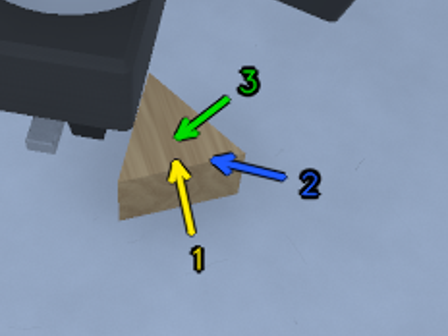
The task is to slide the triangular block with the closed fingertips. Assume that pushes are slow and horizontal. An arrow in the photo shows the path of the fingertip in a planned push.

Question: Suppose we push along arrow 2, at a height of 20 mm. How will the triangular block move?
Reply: It slides along with almost no turn.
